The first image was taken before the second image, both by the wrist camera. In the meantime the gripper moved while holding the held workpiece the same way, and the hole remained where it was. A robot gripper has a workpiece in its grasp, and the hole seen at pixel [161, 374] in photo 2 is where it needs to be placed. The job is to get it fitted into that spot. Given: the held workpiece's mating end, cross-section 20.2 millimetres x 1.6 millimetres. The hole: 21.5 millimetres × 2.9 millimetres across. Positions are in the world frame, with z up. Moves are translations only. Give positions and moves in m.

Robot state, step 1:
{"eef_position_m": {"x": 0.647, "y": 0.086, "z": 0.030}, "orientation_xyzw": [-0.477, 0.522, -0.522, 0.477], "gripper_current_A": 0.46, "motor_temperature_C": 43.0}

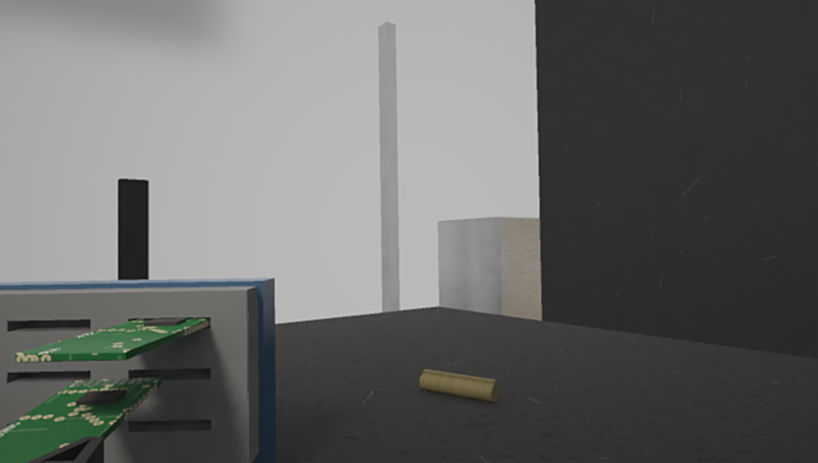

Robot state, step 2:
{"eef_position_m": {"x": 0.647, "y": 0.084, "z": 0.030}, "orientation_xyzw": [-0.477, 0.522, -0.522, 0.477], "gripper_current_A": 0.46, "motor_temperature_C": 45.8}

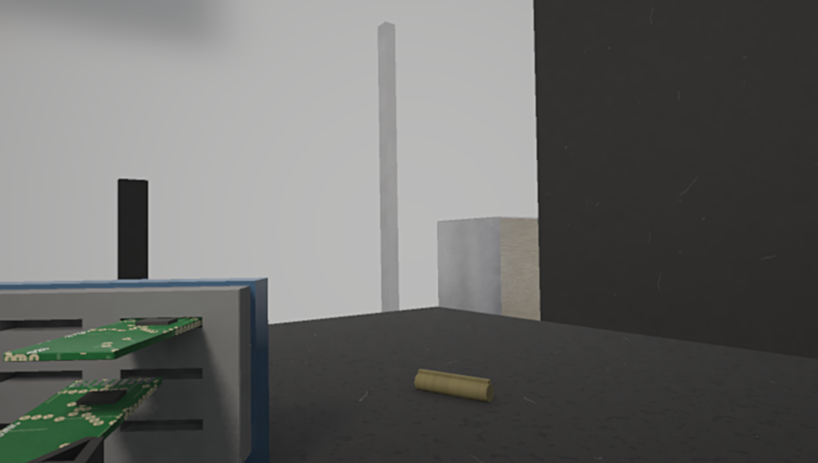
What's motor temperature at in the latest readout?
45.8 C
